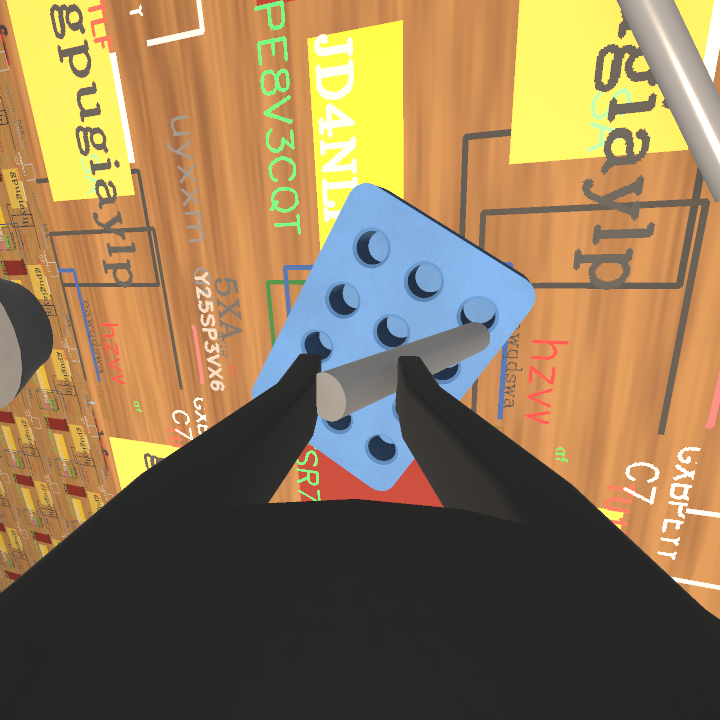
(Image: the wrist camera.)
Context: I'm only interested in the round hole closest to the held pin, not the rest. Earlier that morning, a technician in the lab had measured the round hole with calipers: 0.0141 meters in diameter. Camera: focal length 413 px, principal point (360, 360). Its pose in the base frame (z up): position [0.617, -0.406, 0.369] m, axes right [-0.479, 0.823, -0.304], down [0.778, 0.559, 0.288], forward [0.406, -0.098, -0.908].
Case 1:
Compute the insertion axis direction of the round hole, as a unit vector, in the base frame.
[0.00, 0.00, -1.00]
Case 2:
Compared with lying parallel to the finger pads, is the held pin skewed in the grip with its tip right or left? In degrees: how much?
Right, 38.4°
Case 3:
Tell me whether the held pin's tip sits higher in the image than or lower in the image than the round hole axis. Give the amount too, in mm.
Lower, 6.8 mm
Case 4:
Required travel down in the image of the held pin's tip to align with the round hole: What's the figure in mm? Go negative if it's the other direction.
-6.8
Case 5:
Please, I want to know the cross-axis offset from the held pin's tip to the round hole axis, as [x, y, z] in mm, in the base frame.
[-5.9, -3.4, 0.0]
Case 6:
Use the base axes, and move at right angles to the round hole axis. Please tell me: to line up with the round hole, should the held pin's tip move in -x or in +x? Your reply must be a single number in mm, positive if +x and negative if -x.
-5.9
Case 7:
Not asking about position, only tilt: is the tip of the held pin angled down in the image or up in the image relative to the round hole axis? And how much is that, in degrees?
Down, 1.6°
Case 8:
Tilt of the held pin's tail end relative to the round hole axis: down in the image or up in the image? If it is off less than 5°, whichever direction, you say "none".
none
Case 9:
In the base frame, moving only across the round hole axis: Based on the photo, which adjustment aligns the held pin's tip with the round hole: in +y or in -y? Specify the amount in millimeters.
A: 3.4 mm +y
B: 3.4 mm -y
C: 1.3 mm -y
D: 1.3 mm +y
B
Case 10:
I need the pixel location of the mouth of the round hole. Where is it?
(477, 316)
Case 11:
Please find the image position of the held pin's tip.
(475, 337)
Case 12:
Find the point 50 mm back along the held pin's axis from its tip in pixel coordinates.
(407, 364)
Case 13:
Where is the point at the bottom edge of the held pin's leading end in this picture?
(473, 352)
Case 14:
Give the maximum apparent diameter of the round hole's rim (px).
35 px
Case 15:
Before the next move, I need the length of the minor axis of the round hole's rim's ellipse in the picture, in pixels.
33 px
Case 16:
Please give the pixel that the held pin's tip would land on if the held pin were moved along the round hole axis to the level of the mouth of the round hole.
(476, 332)
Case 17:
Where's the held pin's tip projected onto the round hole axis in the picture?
(476, 320)
